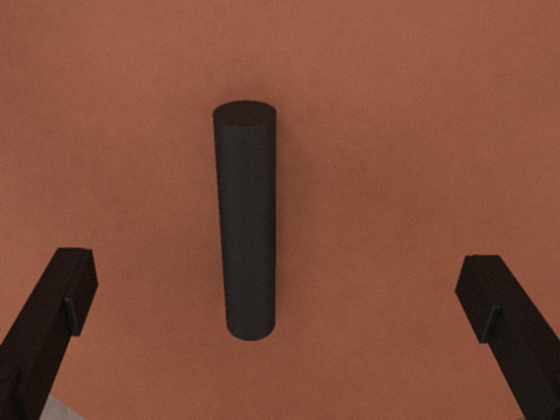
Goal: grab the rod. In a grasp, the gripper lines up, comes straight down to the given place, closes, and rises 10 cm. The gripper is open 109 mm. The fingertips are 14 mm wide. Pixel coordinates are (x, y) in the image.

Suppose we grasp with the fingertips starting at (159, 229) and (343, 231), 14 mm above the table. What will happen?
It's held firmly, and lifts cleanly.
